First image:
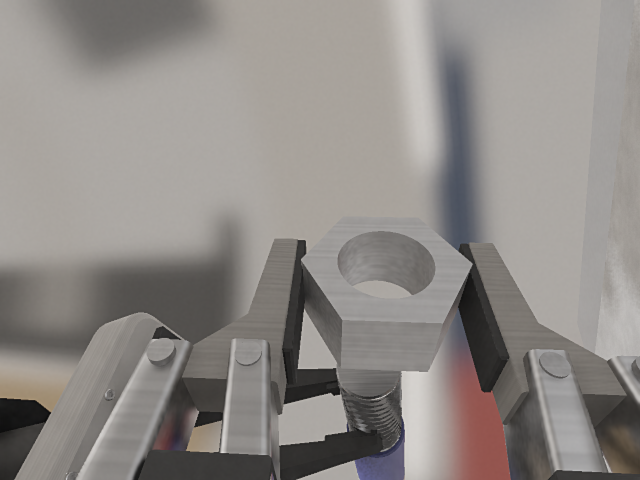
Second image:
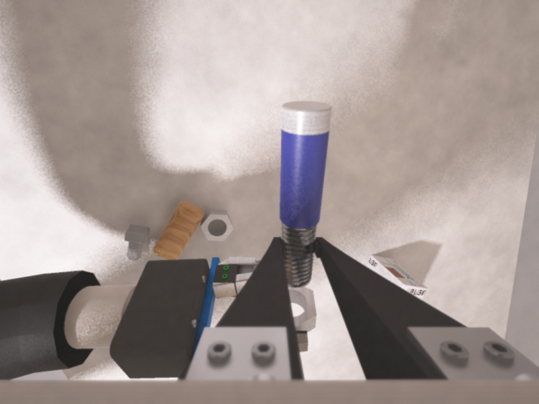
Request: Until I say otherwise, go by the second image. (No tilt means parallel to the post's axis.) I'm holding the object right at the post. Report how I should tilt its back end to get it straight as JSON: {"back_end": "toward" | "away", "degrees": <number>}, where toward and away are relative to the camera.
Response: {"back_end": "toward", "degrees": 8}
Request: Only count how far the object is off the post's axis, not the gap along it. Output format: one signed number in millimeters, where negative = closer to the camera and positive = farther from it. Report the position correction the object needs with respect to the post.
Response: -4.4
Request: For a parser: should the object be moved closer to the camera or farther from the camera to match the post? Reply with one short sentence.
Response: It should be moved closer to the camera.
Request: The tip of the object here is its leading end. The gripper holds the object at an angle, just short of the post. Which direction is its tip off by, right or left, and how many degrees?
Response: Left, 2 degrees
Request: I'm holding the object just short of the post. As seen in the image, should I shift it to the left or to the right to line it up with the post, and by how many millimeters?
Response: To the right, 1.6 mm
